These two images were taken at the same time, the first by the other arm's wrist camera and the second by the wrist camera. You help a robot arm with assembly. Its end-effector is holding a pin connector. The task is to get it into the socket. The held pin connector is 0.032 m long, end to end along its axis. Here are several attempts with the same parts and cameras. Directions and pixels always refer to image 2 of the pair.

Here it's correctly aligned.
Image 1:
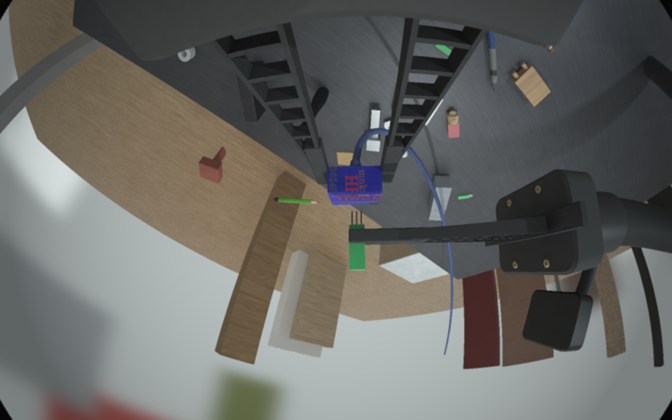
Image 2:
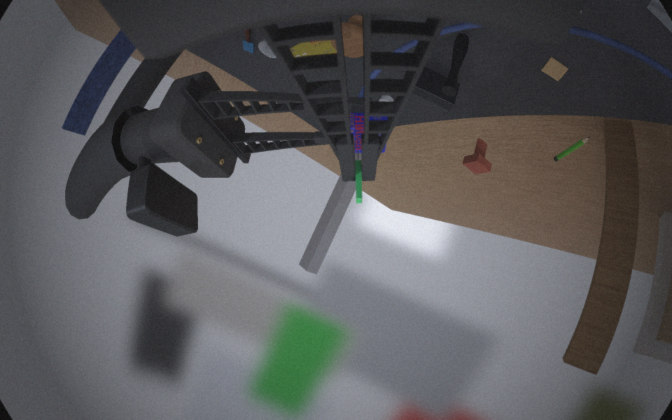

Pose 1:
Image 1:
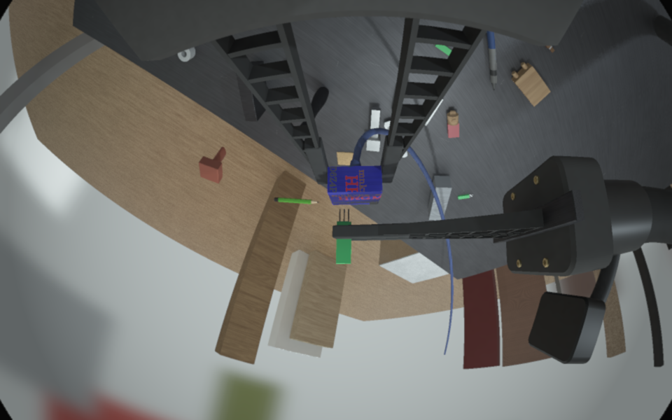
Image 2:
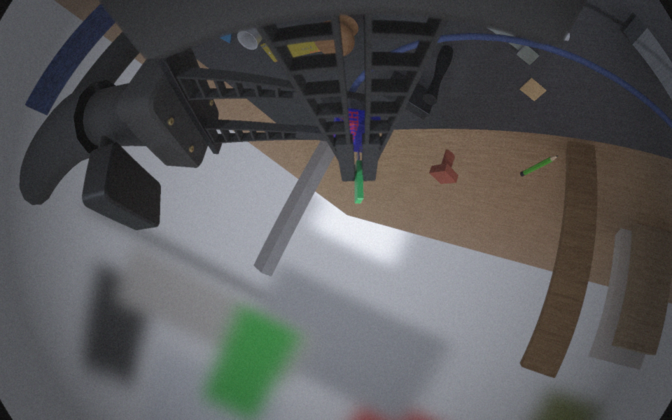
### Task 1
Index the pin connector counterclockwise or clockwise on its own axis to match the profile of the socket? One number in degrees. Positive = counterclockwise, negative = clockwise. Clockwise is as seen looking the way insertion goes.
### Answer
1

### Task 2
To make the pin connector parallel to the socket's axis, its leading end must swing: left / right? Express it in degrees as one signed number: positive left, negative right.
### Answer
0

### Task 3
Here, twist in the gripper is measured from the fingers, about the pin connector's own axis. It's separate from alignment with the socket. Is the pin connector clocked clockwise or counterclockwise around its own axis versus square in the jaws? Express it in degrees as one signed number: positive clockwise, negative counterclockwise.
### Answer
12

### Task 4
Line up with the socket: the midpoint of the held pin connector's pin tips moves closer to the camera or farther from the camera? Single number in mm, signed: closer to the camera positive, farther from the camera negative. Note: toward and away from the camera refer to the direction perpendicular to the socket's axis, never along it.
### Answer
9

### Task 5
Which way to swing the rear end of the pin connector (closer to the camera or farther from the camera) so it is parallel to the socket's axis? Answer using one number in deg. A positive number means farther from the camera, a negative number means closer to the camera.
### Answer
-1

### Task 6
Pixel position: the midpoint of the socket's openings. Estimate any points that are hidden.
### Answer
x=345, y=138

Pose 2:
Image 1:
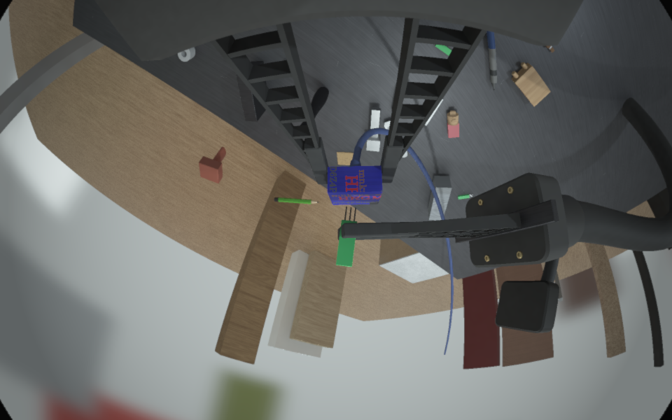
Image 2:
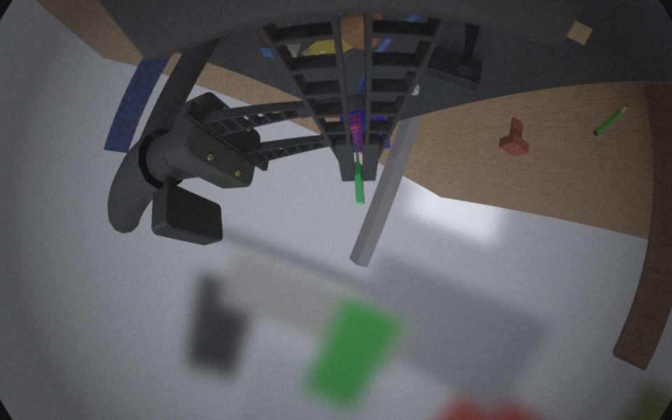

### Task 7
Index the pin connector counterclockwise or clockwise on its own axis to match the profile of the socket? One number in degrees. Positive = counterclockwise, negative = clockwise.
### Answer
0

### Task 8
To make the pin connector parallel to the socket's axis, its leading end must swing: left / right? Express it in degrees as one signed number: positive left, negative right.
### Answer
-2

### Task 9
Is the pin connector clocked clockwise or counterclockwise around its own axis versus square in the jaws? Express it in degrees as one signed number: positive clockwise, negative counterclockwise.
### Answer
-13

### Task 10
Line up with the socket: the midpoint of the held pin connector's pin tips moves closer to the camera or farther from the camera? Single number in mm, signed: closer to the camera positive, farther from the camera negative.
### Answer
3

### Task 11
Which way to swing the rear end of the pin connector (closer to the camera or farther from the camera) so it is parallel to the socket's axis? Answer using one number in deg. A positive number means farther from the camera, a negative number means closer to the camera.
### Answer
-7

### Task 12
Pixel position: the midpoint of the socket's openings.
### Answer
x=357, y=140
